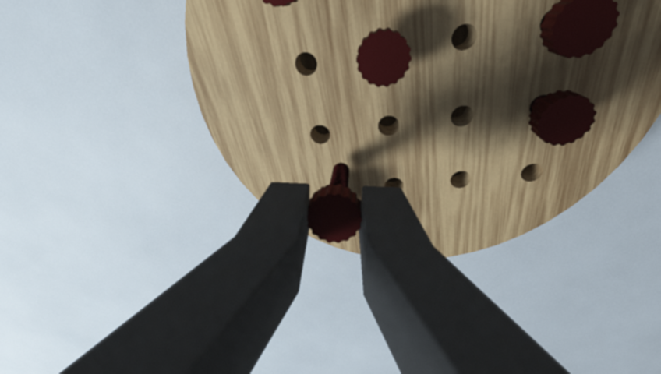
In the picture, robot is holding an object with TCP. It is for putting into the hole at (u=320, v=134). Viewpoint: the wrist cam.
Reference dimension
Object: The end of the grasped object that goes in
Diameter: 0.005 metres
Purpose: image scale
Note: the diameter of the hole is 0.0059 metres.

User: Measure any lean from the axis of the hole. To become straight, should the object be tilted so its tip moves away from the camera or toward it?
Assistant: It should be tilted so its tip moves toward the camera.
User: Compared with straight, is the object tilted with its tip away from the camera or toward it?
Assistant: It's tilted with its tip away from the camera.
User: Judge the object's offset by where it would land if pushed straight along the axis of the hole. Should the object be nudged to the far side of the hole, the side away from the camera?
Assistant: No
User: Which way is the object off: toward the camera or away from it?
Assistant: Away from the camera, 8 mm.
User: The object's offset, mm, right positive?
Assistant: 8 mm
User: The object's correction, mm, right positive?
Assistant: -8 mm
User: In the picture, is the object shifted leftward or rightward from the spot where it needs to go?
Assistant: It's shifted rightward.
